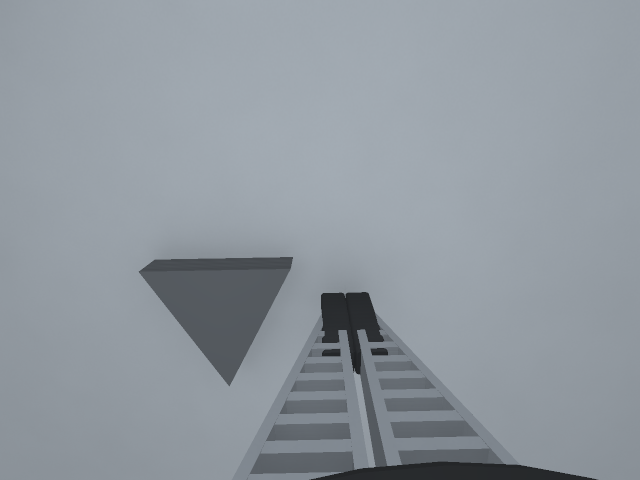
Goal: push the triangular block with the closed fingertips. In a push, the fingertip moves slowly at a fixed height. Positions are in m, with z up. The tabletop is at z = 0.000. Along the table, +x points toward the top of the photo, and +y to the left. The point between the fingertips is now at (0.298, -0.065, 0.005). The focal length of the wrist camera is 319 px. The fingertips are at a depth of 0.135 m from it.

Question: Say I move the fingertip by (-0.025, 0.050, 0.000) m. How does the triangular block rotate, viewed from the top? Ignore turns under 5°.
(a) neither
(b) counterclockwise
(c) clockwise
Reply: c
